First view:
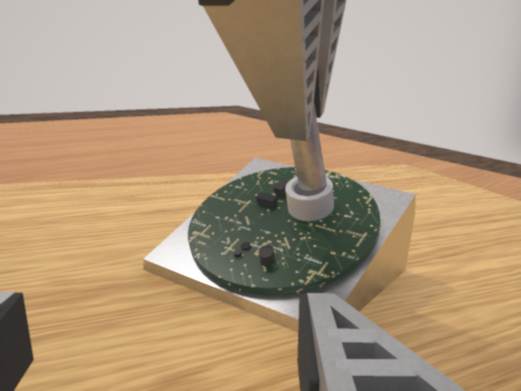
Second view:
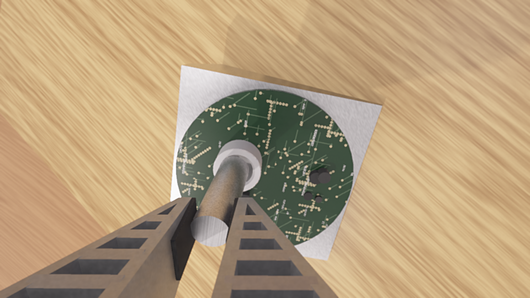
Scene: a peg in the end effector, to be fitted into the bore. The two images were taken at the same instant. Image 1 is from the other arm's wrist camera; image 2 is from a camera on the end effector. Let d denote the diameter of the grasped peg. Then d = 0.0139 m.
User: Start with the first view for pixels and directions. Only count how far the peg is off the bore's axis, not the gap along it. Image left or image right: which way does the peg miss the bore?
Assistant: Image right

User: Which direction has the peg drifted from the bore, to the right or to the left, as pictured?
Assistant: It has drifted to the right.

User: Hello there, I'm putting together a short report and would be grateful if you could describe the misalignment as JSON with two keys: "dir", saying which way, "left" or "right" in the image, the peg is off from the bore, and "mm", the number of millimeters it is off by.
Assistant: {"dir": "right", "mm": 1.9}

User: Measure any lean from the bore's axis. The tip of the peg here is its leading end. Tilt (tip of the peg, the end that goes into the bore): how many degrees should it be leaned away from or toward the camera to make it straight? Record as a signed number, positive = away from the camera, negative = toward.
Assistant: 6°

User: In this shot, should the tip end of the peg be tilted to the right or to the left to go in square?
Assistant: It should be tilted to the left.
